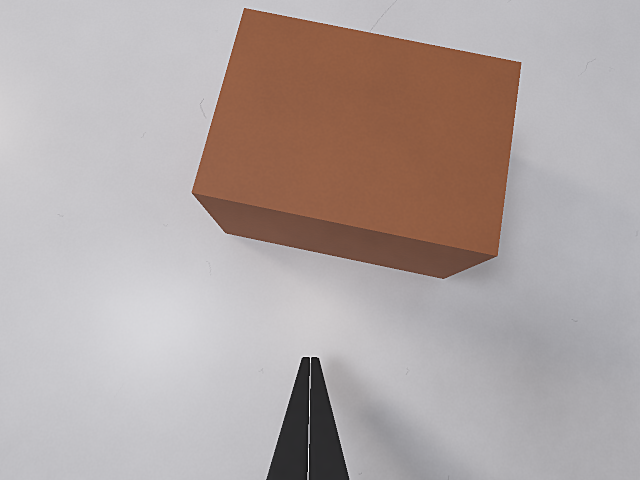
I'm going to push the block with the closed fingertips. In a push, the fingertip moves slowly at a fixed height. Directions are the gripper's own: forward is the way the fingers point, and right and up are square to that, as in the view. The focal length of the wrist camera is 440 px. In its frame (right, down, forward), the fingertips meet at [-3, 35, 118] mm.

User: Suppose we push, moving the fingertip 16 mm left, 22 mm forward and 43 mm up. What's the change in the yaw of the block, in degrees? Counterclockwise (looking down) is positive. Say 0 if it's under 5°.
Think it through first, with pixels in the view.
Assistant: The push goes from [310, 369] to [257, 194].
In the view, it goes mostly up.
The center of mass is at [354, 158]. Projected to the push's height, it's at [353, 166].
The push's line passes left of the center of mass.
Pushing up, left of the center of mass, turns it clockwise.
Answer: -18
